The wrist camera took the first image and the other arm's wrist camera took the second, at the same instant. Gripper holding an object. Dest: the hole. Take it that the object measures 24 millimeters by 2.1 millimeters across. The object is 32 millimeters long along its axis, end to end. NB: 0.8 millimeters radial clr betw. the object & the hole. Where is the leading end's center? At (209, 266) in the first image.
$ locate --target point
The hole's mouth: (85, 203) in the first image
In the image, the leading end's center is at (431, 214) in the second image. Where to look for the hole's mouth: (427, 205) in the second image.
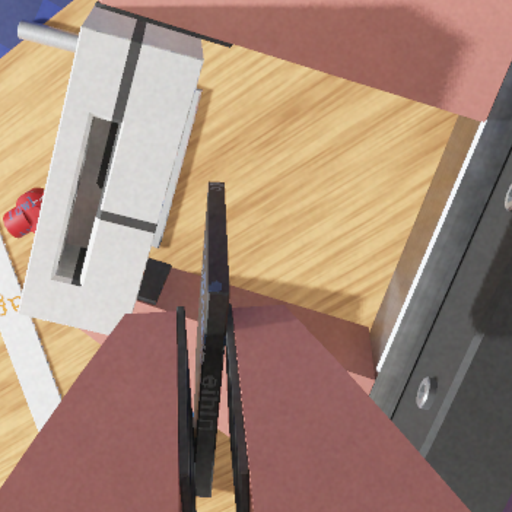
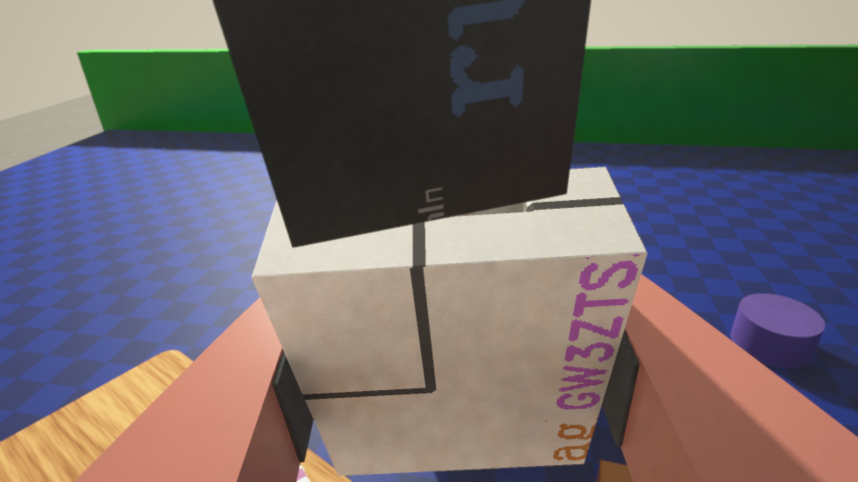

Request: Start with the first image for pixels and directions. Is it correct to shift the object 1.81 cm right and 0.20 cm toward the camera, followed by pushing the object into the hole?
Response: No. That move goes the wrong way. Swing the object's tail end 2° right, pivoting on its leading end. Twist it 12° clockwise, as seen from its tail end. Move the object 1.81 cm left and 0.20 cm toward the camera. Then push it straight in.
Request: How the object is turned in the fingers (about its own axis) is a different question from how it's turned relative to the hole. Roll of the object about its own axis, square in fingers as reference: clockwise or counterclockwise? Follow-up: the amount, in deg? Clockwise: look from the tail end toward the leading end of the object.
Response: Clockwise, 7°
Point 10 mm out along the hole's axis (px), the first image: (78, 229)
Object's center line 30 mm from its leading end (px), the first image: (209, 390)
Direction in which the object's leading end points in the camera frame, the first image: [0.02, -0.39, 0.92]
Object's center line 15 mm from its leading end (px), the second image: (416, 39)
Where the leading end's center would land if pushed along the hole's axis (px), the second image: (440, 313)
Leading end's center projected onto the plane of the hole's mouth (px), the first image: (206, 227)
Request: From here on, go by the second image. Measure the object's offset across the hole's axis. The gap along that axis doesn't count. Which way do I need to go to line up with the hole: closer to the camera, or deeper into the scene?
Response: Deeper into the scene.
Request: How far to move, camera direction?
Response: 18.2 mm away from the camera.
